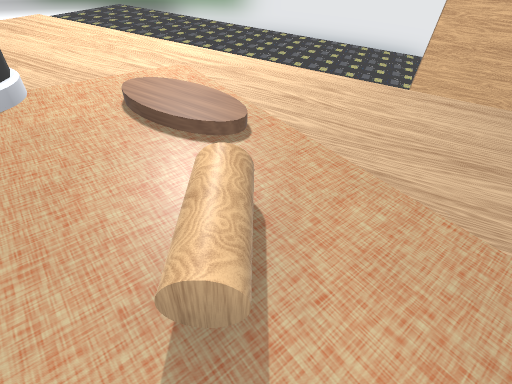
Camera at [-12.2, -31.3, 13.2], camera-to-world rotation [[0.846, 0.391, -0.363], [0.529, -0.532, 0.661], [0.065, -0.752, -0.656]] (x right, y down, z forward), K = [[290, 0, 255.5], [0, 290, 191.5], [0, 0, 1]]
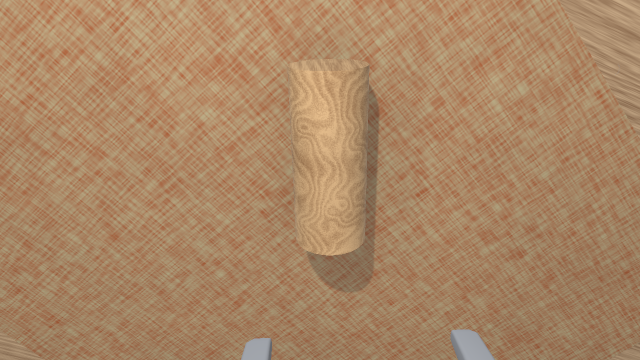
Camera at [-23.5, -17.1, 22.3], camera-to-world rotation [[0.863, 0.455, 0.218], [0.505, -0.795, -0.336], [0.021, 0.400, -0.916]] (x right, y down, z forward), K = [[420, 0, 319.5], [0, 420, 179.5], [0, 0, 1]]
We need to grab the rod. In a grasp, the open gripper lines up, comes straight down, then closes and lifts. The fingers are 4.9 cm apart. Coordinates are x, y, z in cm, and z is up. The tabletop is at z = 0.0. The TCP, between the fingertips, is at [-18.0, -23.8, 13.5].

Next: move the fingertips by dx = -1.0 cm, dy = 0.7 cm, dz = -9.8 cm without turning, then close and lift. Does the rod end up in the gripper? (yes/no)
no

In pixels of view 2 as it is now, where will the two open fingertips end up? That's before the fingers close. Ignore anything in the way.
[276, 169] and [379, 165]
